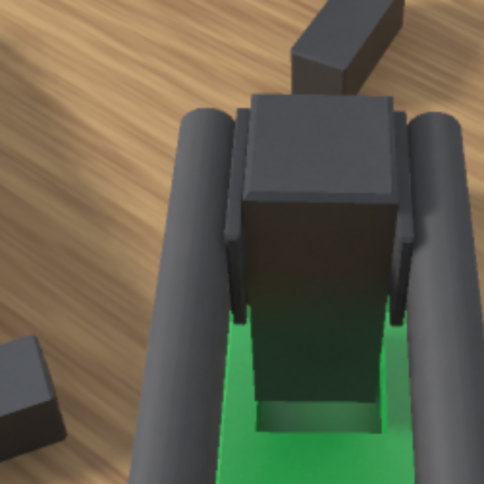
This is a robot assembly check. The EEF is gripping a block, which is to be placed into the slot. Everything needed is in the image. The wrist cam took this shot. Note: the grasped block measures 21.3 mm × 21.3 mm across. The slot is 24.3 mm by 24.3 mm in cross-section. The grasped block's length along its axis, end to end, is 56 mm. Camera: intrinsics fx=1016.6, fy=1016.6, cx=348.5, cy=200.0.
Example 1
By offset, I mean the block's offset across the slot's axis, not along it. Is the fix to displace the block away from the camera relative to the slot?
Yes
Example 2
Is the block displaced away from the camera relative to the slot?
No
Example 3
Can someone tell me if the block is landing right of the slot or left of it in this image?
It's landing left of it.
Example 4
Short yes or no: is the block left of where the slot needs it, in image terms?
Yes
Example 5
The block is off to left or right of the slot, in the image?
Left
